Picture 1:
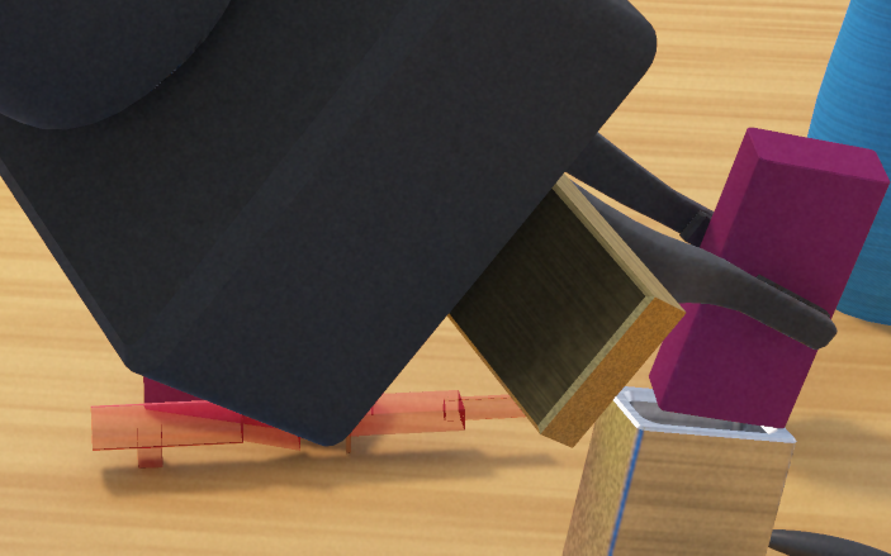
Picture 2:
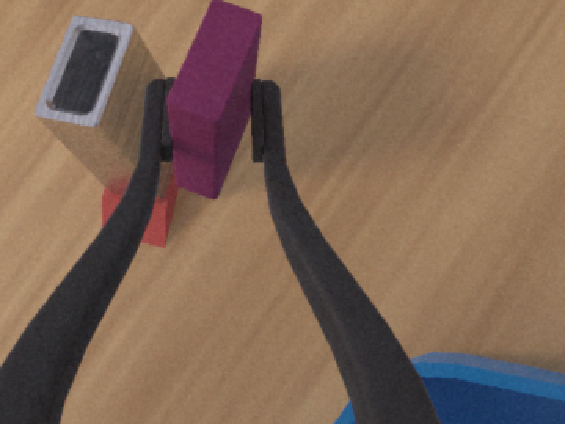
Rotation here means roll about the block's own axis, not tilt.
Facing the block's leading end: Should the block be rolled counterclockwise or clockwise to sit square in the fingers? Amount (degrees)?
21° clockwise
